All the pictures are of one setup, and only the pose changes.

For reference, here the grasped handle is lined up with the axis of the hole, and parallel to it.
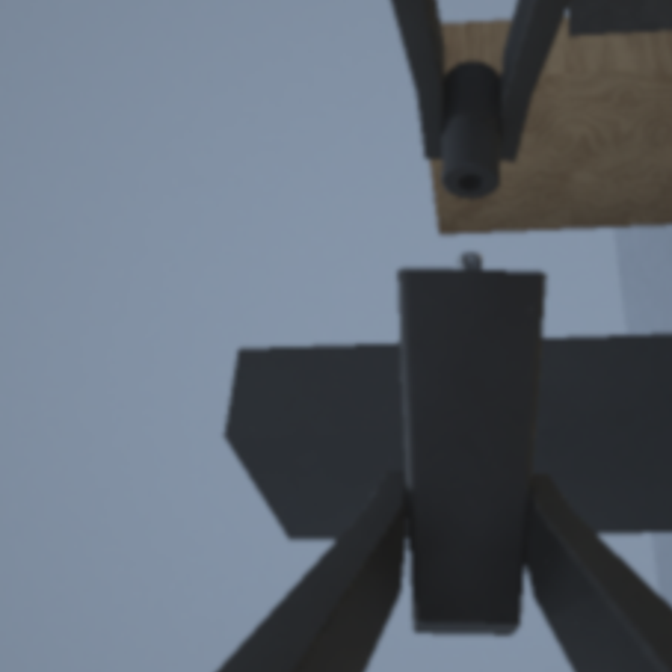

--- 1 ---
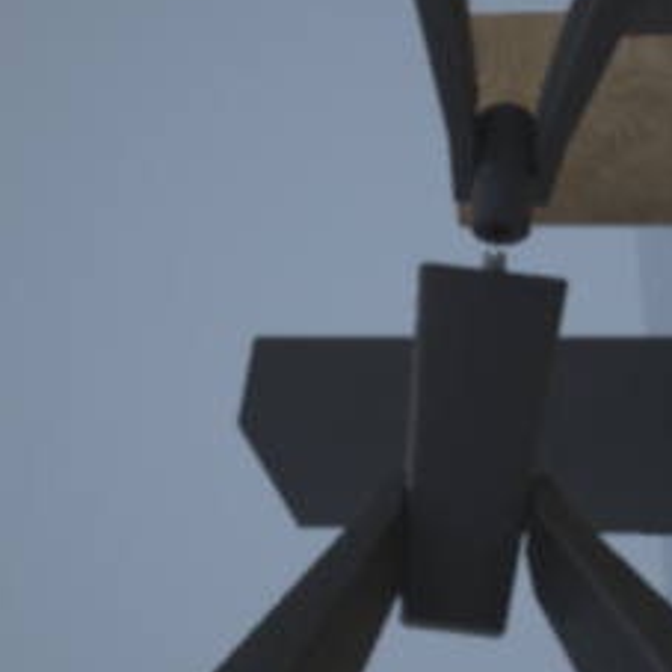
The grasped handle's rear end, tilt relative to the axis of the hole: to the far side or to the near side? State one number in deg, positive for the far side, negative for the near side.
1
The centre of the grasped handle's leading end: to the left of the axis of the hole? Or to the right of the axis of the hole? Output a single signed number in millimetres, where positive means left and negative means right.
1.1
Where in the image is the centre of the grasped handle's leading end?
(495, 255)
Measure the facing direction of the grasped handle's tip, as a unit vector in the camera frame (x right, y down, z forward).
[0.12, -0.93, 0.34]

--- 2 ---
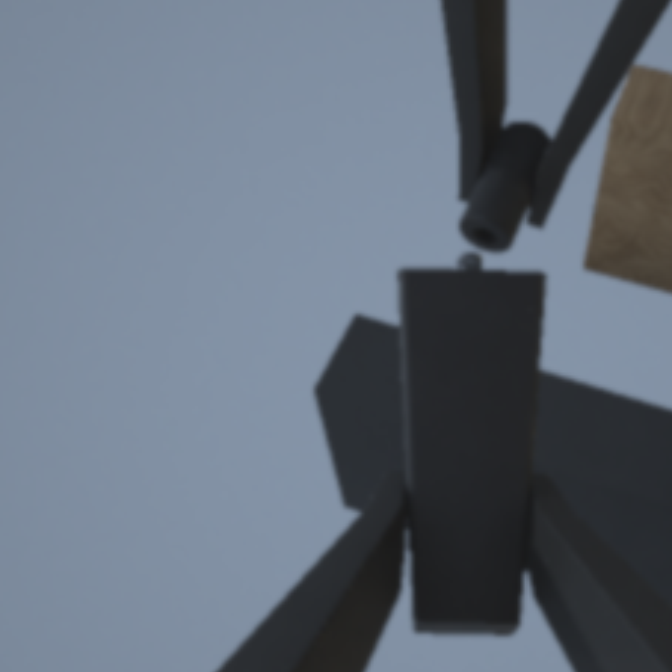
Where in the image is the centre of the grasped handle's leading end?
(470, 257)
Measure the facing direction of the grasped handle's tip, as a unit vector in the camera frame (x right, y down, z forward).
[0.02, -0.93, 0.38]

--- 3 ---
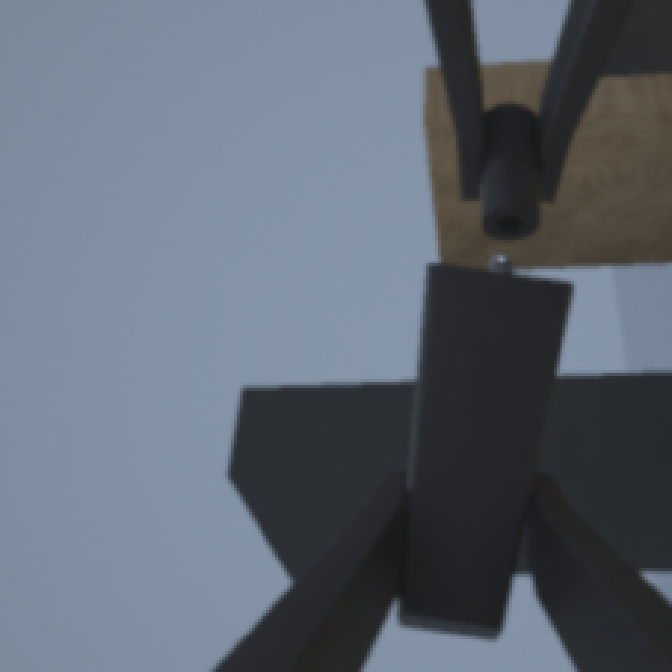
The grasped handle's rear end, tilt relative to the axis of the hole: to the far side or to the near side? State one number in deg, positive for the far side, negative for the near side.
1
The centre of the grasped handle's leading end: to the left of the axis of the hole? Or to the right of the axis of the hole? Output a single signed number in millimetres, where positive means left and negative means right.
1.9
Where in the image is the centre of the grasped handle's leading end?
(502, 261)
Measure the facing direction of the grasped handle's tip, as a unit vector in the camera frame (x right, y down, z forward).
[0.15, -0.91, 0.38]

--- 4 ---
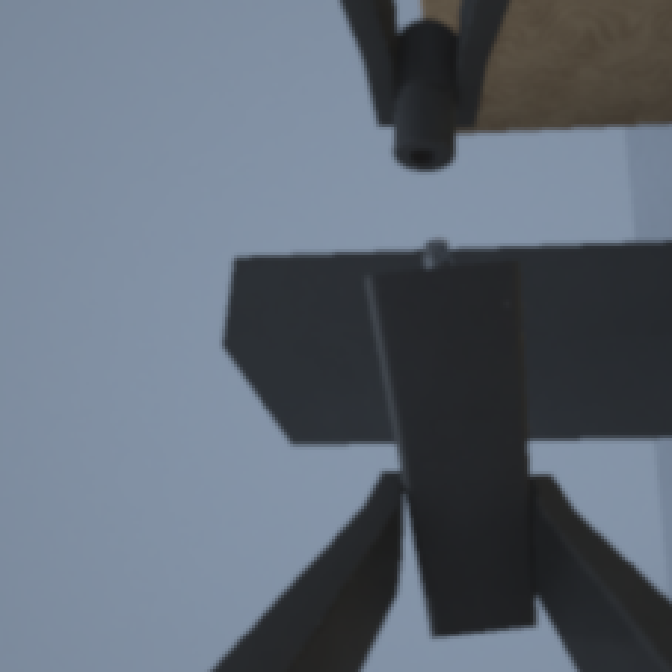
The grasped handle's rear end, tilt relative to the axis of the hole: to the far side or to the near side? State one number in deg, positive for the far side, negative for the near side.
1
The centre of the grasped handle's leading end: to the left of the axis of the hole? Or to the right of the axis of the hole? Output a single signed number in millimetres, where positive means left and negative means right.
-3.4
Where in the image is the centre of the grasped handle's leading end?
(435, 243)
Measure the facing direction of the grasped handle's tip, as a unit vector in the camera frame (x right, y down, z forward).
[-0.11, -0.96, 0.24]

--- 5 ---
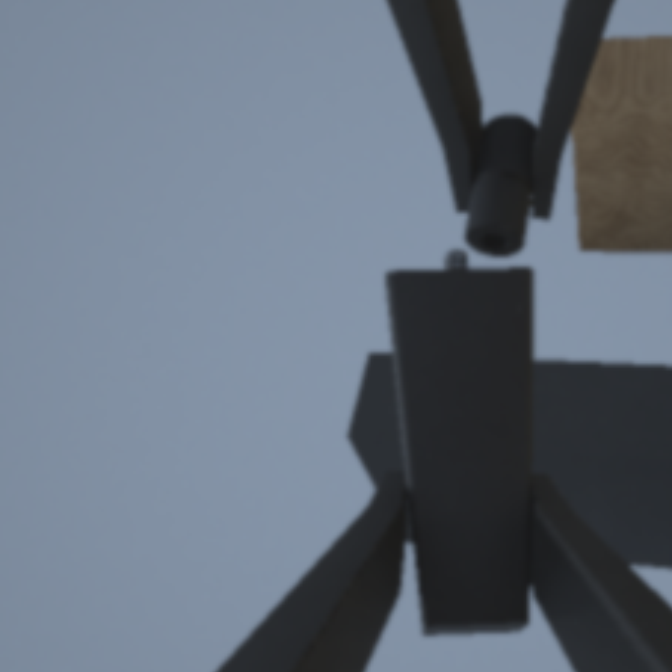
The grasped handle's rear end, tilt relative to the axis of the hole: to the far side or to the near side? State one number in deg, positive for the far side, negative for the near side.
0
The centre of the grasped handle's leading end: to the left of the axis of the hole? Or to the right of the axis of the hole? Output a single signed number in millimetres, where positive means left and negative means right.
8.4
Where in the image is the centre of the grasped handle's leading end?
(455, 255)
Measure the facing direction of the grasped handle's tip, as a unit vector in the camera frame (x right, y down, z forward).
[-0.04, -0.93, 0.36]

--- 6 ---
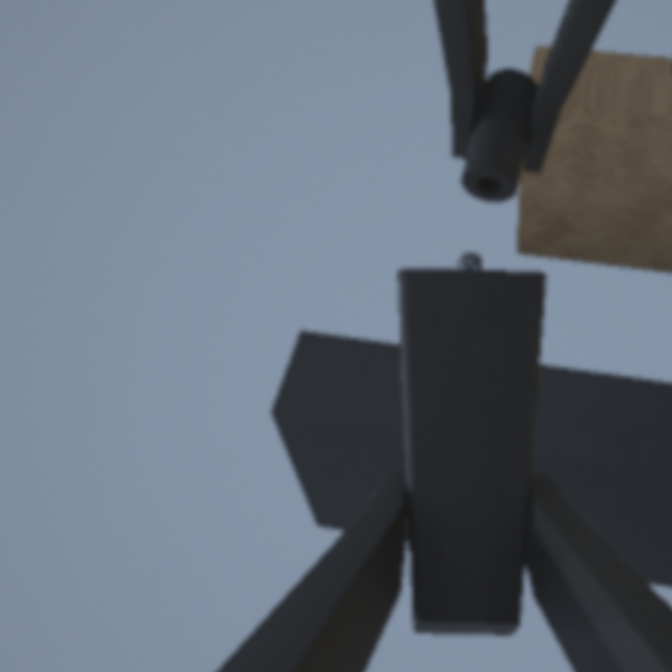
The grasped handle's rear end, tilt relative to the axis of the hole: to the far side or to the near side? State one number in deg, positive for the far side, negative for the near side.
0
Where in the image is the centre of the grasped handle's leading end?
(470, 257)
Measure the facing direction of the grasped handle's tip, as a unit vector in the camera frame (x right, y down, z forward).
[0.02, -0.93, 0.38]

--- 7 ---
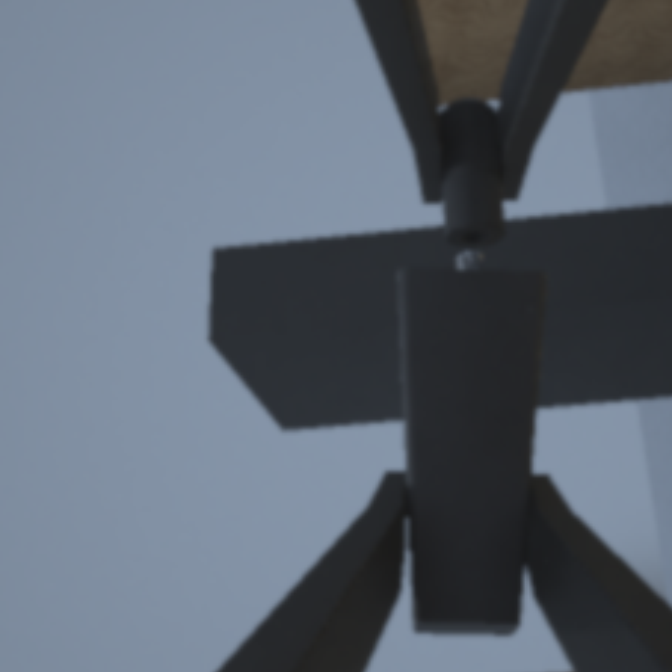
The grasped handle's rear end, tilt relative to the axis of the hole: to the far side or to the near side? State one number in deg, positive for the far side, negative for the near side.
-10
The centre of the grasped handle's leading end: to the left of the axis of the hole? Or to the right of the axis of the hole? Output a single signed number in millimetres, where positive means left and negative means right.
1.5
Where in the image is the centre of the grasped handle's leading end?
(470, 257)
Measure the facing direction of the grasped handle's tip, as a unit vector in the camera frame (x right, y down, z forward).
[0.02, -0.93, 0.38]
